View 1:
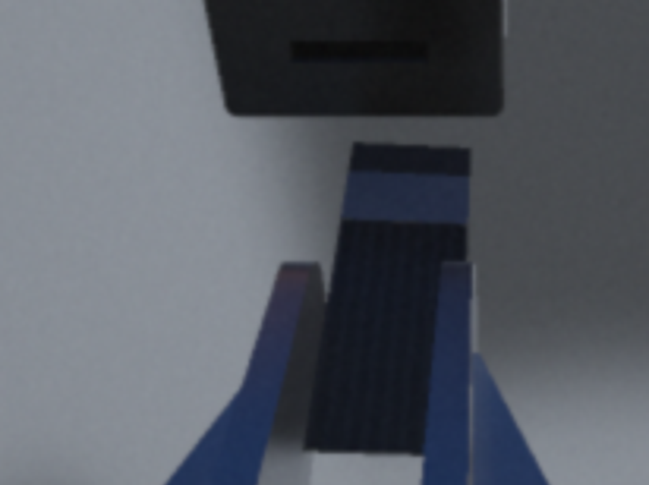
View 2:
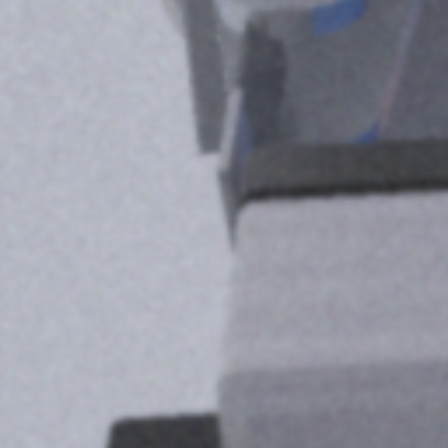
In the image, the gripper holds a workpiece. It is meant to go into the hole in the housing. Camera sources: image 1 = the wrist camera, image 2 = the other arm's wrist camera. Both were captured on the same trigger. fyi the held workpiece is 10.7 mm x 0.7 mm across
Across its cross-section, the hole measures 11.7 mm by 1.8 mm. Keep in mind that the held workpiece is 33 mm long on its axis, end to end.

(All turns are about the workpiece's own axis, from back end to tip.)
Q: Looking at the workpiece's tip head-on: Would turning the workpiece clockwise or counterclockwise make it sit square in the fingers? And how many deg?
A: 4 deg clockwise
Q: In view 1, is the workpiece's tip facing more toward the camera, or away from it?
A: Away
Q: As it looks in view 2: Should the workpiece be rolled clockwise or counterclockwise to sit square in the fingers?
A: Clockwise
